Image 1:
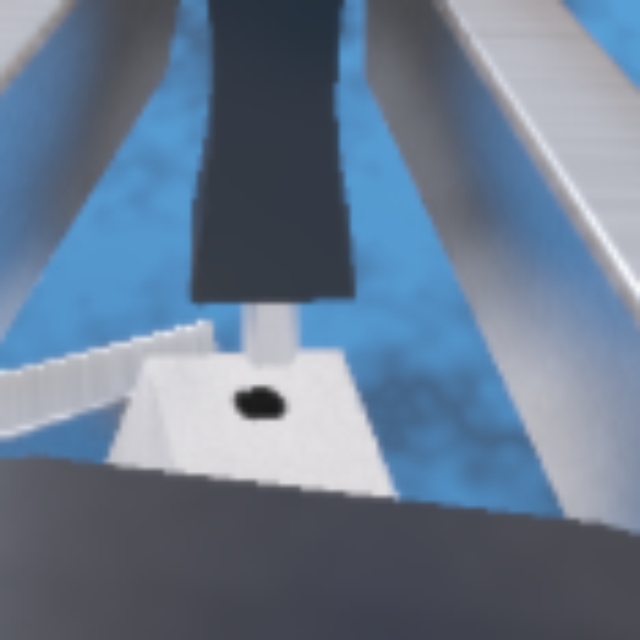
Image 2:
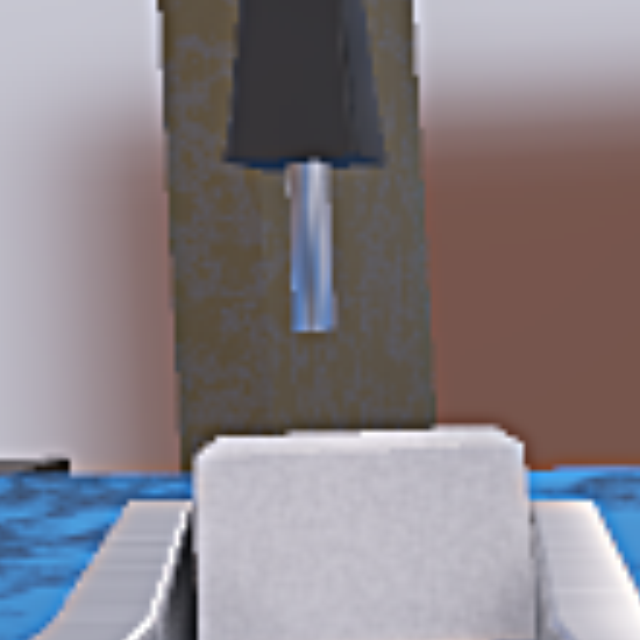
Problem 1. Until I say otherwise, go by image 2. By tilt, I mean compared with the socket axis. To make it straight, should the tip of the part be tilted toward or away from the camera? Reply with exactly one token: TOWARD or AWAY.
TOWARD
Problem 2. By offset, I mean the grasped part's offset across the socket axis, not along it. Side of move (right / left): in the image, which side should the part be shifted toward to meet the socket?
Left
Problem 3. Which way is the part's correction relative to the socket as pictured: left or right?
Left
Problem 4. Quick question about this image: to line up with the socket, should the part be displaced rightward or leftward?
It should be displaced leftward.
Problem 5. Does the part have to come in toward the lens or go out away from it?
out
